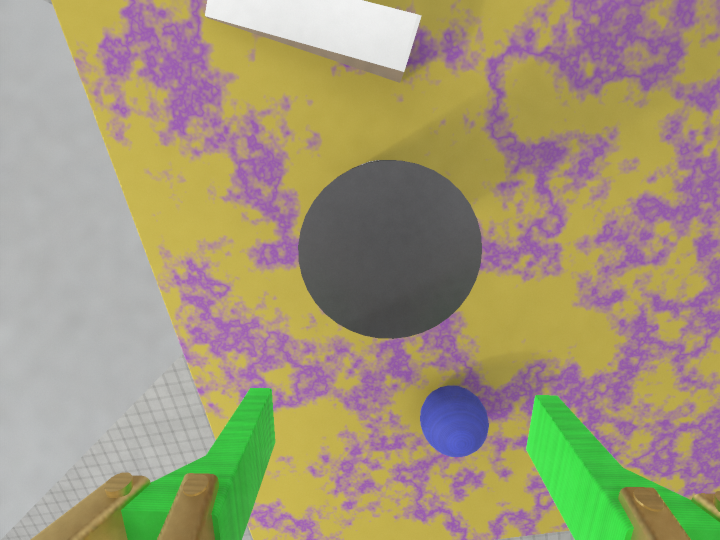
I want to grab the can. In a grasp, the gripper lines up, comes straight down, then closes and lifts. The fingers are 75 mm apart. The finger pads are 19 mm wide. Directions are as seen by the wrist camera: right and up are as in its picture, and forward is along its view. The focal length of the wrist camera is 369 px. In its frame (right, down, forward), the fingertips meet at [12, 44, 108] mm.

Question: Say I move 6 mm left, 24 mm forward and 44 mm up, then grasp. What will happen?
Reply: It's held firmly, and lifts cleanly.

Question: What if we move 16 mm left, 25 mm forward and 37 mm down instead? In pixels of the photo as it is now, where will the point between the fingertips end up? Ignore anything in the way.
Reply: [347, 493]

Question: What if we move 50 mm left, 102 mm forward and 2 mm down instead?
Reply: [293, 349]

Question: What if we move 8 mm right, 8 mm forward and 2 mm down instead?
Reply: [423, 416]

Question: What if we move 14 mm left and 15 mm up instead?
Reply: [352, 369]

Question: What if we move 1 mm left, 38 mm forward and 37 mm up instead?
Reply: [389, 288]

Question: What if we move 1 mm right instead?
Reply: [404, 419]

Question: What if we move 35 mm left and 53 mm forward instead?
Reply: [307, 370]

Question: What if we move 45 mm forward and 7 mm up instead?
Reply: [388, 358]
